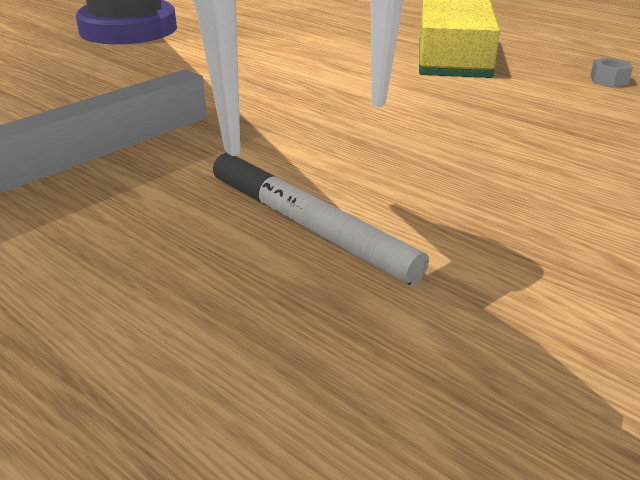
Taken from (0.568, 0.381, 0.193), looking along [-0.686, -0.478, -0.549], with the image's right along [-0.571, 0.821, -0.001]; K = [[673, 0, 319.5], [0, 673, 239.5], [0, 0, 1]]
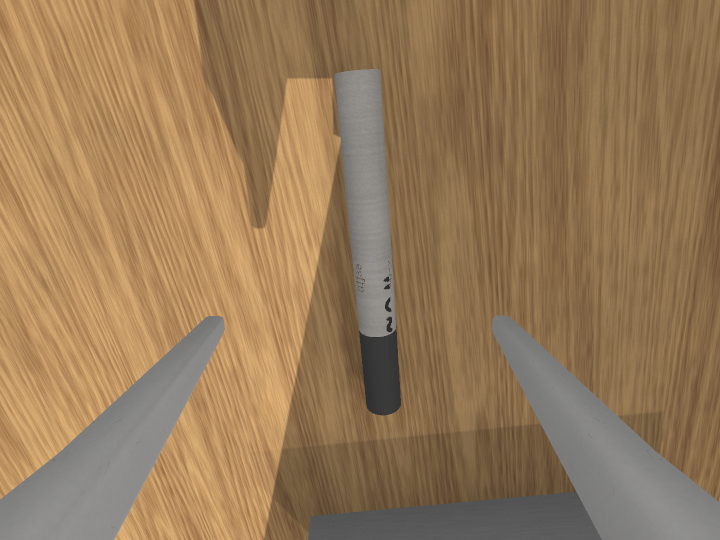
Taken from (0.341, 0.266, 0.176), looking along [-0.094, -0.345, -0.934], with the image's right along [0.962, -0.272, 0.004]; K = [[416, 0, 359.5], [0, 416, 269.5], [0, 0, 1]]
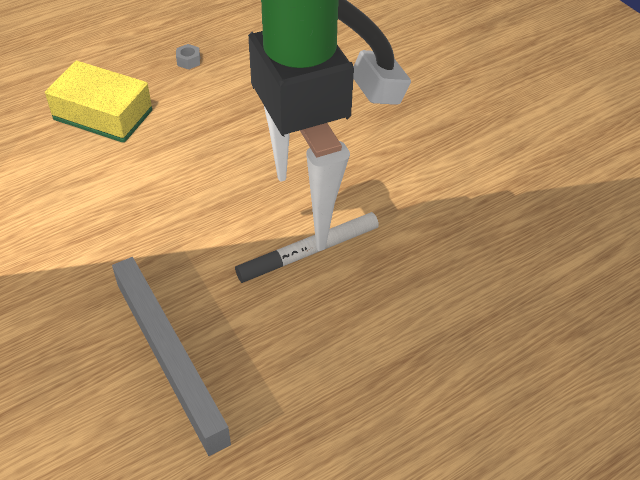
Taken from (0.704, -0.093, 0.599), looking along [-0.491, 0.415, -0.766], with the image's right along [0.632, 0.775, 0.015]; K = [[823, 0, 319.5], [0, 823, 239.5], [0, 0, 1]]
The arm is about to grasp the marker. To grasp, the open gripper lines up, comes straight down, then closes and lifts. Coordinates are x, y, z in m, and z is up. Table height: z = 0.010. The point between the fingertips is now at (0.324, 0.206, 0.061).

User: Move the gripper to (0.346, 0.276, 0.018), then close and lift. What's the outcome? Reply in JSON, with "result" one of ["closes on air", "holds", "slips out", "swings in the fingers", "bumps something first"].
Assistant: {"result": "holds"}

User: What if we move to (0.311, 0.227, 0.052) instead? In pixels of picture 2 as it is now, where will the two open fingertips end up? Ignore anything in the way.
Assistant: (169, 262) and (434, 262)

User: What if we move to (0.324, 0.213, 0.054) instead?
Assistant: (222, 295) and (482, 295)

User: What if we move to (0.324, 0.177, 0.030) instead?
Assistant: (274, 349) and (481, 348)
